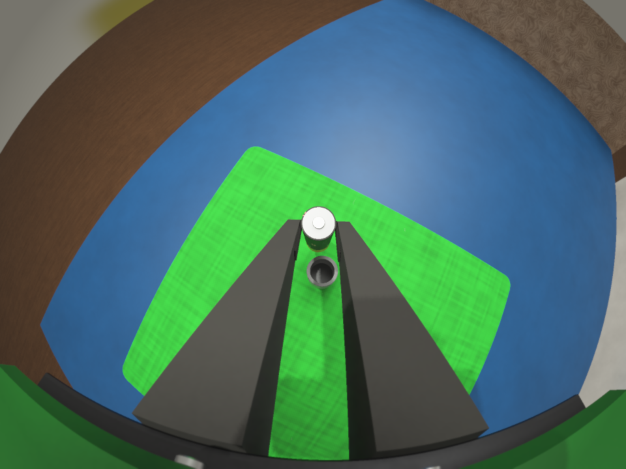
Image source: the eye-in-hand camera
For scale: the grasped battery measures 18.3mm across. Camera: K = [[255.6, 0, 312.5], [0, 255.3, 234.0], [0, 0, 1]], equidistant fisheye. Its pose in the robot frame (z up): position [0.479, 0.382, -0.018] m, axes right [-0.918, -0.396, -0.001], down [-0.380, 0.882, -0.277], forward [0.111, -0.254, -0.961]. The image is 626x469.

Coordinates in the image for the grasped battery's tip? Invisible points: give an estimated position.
(318, 240)
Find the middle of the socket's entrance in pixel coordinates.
(322, 270)
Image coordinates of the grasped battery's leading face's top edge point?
(317, 228)
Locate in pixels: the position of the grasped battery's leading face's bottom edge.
(318, 252)
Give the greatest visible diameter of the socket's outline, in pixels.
25 px
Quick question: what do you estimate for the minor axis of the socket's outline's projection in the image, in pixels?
24 px
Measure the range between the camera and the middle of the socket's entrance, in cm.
19.3 cm
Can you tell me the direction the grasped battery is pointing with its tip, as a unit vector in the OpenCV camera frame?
[0.01, 0.16, 0.99]
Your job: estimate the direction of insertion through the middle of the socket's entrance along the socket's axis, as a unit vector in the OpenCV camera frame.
[0.00, 0.28, 0.96]
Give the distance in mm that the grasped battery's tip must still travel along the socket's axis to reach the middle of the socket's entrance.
Can't tell exactly from nearly end-on: roughly 0 to 16 mm. A look from the side would settle it.
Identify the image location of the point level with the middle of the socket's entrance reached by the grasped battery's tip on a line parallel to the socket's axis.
(317, 241)
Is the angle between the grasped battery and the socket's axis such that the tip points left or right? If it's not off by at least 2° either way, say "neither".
neither
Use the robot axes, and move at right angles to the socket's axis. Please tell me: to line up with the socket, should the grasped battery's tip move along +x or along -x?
-x
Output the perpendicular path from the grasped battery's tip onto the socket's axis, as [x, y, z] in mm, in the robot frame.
[-12.1, 20.0, 0.0]
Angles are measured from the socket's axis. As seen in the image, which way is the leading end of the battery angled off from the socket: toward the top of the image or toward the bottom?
top
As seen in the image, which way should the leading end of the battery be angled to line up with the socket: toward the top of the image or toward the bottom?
bottom
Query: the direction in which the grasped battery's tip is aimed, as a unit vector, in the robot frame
[0.03, -0.11, -0.99]
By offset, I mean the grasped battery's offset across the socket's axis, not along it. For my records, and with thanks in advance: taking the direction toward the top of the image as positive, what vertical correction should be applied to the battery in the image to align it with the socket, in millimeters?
-23 mm
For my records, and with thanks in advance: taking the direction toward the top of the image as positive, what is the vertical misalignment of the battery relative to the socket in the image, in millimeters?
+23 mm
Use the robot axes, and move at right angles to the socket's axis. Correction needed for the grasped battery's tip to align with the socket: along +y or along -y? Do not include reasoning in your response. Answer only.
+y
